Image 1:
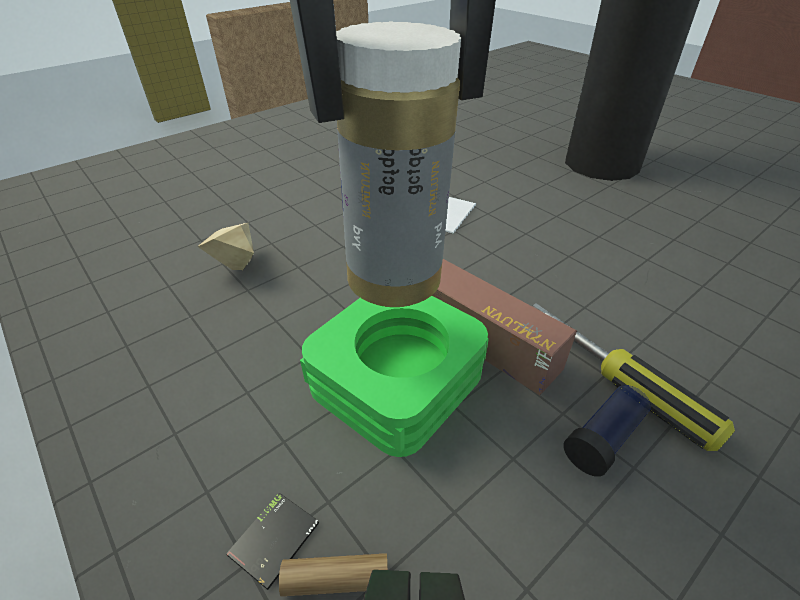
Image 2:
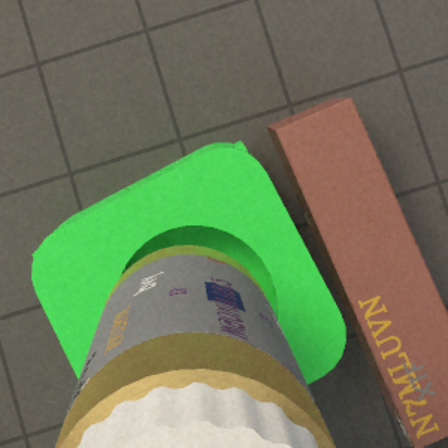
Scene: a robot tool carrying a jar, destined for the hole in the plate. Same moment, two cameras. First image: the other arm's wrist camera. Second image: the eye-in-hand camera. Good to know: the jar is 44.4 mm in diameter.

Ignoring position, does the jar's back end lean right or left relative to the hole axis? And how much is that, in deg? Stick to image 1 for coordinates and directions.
Right, 2 deg
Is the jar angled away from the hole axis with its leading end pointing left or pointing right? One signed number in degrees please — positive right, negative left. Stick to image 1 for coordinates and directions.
-2
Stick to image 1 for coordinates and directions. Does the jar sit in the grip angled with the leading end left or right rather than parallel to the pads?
Left
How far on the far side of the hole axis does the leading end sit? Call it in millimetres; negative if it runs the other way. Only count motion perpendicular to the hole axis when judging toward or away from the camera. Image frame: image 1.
3.6
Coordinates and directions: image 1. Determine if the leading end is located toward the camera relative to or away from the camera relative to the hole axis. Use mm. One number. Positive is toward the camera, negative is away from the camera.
-3.6
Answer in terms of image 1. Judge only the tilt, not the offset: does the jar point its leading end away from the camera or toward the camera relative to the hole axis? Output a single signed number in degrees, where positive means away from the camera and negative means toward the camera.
-1
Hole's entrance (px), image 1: (402, 340)
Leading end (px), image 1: (394, 279)
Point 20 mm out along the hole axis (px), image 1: (401, 312)
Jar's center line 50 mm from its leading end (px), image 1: (395, 183)
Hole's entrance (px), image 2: (195, 308)
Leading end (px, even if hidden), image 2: (187, 331)
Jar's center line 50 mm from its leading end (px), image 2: (191, 413)
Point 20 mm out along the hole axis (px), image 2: (195, 328)
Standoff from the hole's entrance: 38.5 mm
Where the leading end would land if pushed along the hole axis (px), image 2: (189, 293)
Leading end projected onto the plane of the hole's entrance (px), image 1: (395, 335)
